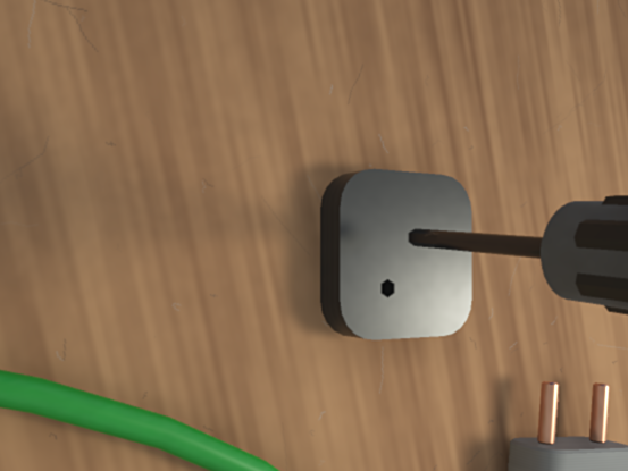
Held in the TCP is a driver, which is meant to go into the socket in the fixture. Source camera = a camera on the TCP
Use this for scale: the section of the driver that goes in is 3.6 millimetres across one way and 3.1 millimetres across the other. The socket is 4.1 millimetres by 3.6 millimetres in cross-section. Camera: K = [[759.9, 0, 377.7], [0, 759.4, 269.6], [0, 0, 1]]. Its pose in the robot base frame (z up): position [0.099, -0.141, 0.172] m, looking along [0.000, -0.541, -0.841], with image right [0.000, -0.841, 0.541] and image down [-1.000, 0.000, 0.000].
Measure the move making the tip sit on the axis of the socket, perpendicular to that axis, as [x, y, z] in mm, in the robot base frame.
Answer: [-10.7, -0.7, 0.0]
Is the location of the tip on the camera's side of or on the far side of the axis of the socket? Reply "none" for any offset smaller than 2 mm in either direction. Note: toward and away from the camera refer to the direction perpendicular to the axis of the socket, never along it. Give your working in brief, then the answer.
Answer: Tip at (413, 237), socket at (387, 288)
Gap along the axis ≈ 10.7 mm
Pushed straight in, it lands at (385, 239)
Its miss has a component of 2.1 px towards the camera
Scale that way ≈ 3.85 px/mm
Offset = 2.1 / 3.85 = 0.5 mm
Final answer: none
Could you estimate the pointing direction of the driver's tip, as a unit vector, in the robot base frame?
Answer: [0.08, 0.00, -1.00]
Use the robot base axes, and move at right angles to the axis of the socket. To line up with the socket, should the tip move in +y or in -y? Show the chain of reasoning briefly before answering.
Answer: Move down in the image ≈ 10.7 mm, along [-1.00, -0.02, 0.00]
Move away from the camera ≈ 0.5 mm, along [0.02, -1.00, 0.00]
y: 10.7 × -0.02 + 0.5 × -1.0 = -0.7 mm
Final answer: -y
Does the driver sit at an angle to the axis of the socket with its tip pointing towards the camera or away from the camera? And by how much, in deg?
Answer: 0 degrees
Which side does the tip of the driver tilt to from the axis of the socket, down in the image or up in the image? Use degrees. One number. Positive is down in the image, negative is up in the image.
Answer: -5
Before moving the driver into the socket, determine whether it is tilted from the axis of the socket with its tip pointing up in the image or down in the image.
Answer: Up
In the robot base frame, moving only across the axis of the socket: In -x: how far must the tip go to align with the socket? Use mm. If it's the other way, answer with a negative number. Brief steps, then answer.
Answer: Move down in the image ≈ 10.7 mm, along [-1.00, -0.02, 0.00]
Move away from the camera ≈ 0.5 mm, along [0.02, -1.00, 0.00]
x: 10.7 × -1.0 + 0.5 × 0.02 = -10.7 mm
Final answer: 10.7
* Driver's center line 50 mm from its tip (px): (608, 253)
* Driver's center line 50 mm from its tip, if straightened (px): (608, 225)
